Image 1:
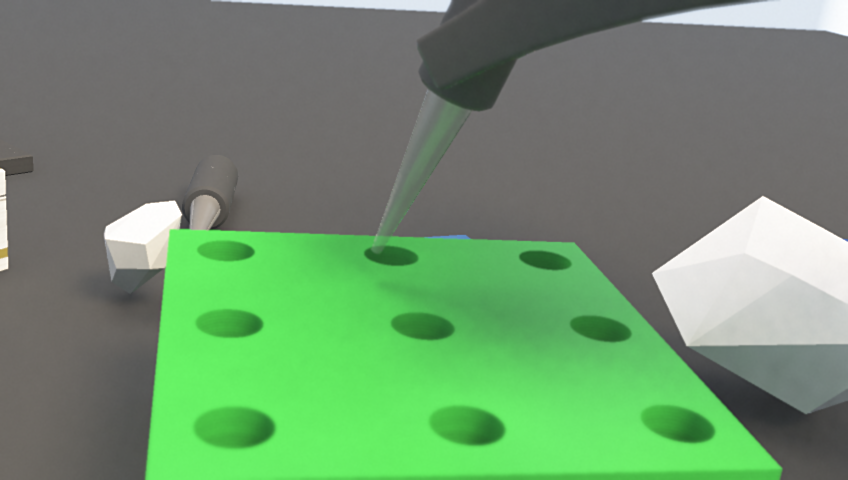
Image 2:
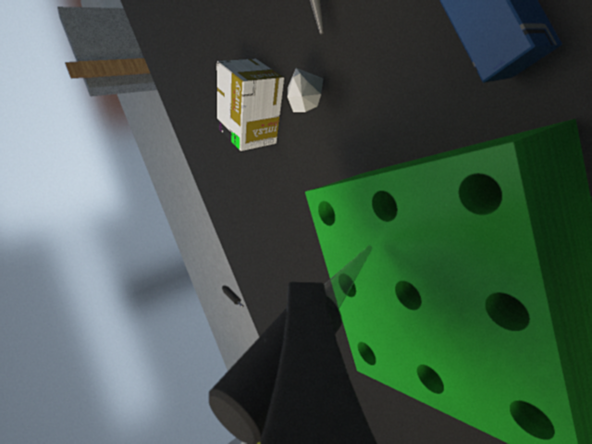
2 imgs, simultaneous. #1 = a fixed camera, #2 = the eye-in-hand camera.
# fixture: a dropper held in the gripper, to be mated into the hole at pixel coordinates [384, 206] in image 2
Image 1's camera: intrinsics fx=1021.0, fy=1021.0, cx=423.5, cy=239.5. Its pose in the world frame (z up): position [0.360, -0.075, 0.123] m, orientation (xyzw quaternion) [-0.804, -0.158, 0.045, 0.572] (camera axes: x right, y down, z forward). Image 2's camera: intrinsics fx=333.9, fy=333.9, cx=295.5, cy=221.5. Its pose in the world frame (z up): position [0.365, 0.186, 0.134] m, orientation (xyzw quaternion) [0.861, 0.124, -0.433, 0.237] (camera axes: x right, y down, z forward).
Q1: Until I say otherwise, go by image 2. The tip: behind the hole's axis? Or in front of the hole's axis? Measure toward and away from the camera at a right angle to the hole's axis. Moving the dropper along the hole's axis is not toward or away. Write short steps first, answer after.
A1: Image 2: tip at (370, 247), hole at (384, 206)
Image 1: tip at (375, 250), hole at (391, 255)
Let g be the gap along the axis, d the offset away from image 2's camera, and s the offset downward in image 2
s ≈ 12.0 mm
In image 2 it looks 10.9 mm out along the axis: 0.7 g + 0.71 d - 0.05 s = 10.9
In image 1 it looks 0.6 mm out along the axis: 0.93 g - 0.16 d - 0.32 s = 0.6
Solving: g = 6.5 mm, d = 9.8 mm
So: Behind
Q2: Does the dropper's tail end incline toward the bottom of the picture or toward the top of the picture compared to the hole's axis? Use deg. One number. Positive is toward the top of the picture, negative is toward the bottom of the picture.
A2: -15
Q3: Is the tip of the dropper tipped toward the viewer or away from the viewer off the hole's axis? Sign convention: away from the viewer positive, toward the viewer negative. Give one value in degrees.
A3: 13
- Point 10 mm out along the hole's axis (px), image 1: (395, 213)
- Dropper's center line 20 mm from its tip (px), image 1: (415, 170)
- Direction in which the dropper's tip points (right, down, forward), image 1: [-0.41, 0.80, 0.43]
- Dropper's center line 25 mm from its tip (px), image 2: (340, 284)
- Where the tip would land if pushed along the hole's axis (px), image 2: (381, 242)
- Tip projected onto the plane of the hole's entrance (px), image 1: (373, 279)
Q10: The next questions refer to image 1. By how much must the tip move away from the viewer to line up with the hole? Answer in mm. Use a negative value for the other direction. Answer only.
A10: 15.1
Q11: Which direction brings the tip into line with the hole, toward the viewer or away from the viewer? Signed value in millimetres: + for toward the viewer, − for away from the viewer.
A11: -15.1
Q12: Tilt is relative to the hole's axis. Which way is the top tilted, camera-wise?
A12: Toward the camera.
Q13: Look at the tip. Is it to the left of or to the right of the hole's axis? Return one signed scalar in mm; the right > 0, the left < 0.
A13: -3.4
